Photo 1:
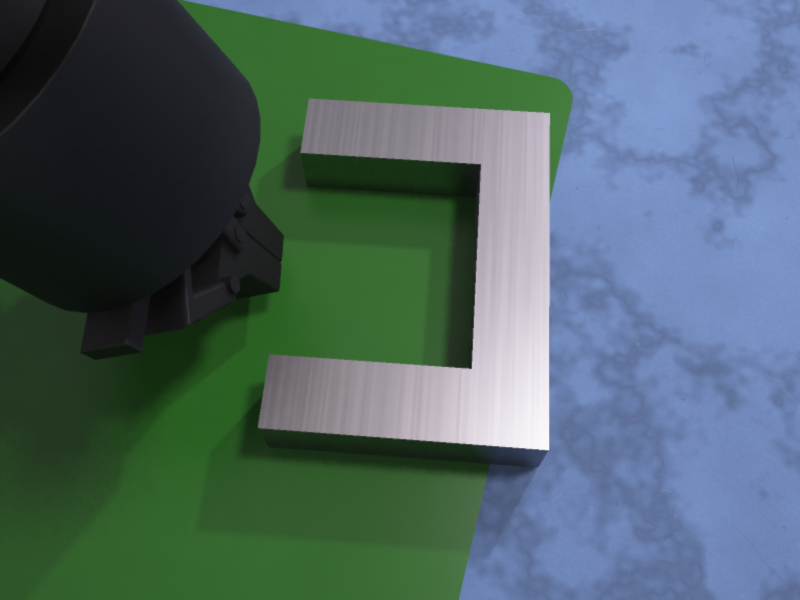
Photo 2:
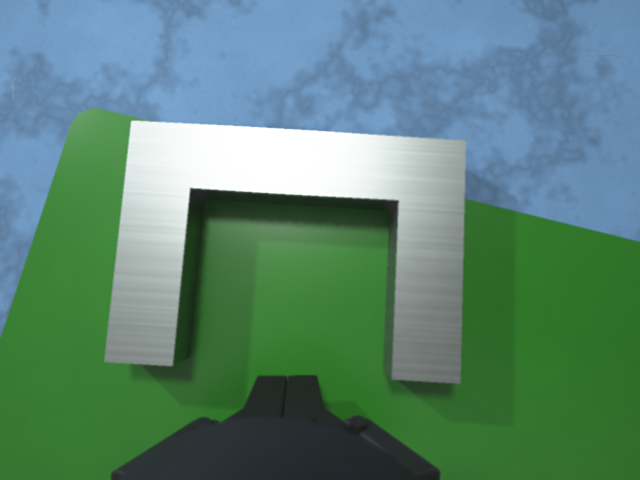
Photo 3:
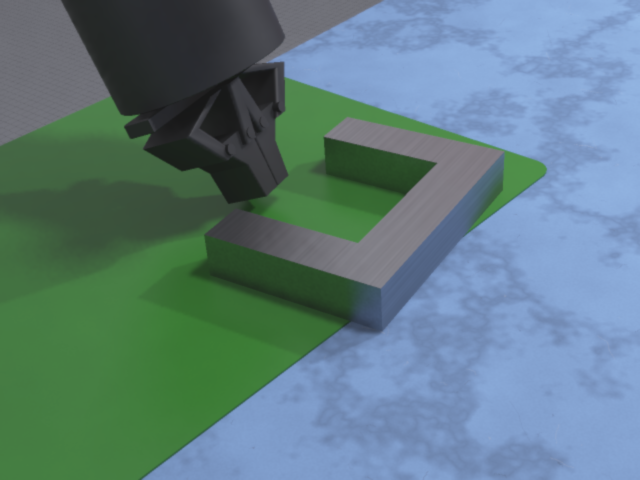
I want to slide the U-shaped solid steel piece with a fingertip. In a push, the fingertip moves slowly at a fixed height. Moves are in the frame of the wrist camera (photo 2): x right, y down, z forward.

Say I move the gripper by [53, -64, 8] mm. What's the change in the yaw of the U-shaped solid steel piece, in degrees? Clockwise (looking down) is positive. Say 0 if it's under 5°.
-34
